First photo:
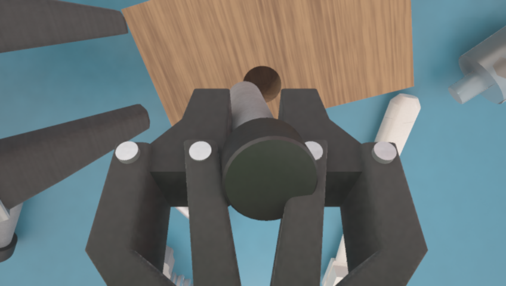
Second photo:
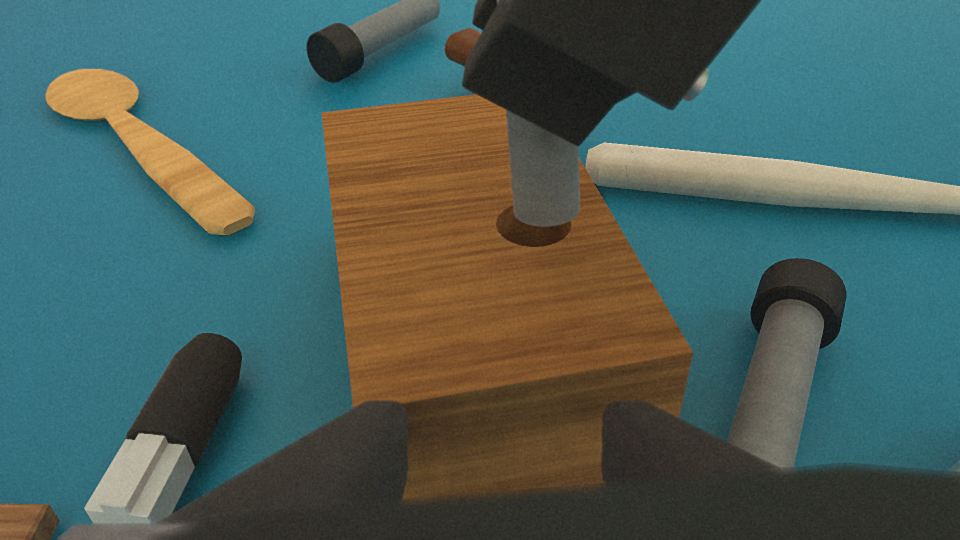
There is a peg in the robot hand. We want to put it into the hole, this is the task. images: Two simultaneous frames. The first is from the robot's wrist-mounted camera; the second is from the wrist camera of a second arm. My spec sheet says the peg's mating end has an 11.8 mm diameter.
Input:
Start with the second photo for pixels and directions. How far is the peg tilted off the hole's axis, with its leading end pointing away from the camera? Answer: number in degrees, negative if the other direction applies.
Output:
-5.8

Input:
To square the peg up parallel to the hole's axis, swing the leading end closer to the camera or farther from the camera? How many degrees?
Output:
5.8° farther

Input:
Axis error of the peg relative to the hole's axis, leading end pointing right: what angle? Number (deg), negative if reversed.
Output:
4.6

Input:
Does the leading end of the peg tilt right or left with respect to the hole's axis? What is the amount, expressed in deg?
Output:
4.6° right

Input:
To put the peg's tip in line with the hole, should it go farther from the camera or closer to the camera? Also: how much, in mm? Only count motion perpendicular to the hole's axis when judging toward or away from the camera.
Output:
6.3 mm farther

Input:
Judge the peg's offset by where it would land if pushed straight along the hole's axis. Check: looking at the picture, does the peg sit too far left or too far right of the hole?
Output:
Too far right
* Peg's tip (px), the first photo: (244, 98)
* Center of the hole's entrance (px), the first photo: (261, 85)
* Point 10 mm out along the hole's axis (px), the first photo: (262, 94)
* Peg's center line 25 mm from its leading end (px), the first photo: (252, 121)
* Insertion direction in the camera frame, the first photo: [-0.01, -0.47, 0.88]
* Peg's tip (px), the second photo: (546, 209)
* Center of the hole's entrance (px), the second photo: (533, 223)
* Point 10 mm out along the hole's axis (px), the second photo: (534, 179)
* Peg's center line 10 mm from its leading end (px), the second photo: (544, 158)
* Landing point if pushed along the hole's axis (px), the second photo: (545, 244)
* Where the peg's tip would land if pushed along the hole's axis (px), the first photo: (244, 90)
